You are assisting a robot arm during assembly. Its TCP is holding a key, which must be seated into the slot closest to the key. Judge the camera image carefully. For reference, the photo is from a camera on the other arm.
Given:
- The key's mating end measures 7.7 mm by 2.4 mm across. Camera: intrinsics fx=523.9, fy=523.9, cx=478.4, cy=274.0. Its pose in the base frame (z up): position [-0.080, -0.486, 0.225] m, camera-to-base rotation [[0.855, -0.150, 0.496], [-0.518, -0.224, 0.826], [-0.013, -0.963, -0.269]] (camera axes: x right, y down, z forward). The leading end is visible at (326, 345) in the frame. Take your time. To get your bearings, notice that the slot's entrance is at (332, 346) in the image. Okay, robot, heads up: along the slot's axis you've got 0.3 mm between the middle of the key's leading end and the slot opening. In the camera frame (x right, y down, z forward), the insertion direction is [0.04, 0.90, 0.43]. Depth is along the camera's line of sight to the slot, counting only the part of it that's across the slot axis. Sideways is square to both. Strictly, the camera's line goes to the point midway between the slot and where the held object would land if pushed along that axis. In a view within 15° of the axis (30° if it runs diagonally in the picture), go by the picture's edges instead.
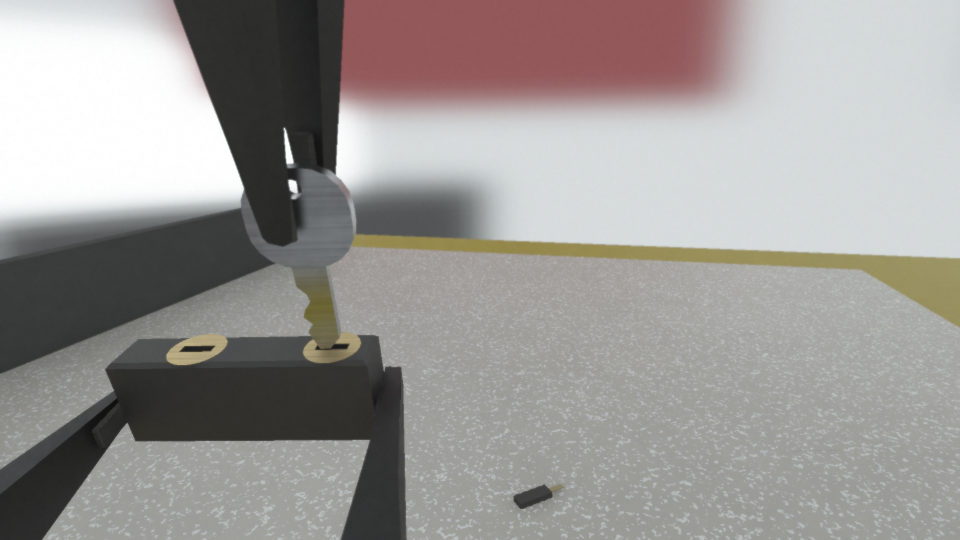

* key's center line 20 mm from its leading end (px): (311, 274)
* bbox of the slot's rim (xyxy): [314, 343, 350, 350]
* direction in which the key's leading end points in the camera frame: [0.02, 0.87, 0.49]
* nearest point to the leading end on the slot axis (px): (332, 345)
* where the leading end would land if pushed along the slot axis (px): (326, 346)

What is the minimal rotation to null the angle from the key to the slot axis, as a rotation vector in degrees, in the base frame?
[-4, 1, 0]

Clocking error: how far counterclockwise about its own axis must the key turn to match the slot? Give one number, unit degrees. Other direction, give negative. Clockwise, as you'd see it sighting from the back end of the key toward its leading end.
-3

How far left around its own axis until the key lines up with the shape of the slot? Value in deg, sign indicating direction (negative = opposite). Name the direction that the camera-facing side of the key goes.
3

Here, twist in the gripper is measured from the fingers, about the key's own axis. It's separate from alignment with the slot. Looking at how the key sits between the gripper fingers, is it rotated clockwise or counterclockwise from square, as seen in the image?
Counterclockwise

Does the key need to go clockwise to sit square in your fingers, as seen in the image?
Yes

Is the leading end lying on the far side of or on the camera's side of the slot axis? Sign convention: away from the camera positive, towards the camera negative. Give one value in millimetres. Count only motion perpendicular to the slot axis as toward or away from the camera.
0.7

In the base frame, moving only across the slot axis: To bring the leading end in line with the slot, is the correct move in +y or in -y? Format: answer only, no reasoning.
-y

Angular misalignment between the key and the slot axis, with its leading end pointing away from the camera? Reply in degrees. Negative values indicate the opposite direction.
4

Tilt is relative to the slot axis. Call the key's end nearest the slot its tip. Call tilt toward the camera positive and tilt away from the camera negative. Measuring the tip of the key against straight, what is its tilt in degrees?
-4°

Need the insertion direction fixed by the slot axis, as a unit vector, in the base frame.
[0.11, 0.13, -0.98]

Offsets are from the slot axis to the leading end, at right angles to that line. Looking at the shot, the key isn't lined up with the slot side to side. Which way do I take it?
Right

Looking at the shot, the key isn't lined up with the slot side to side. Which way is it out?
Left
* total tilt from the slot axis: 4°
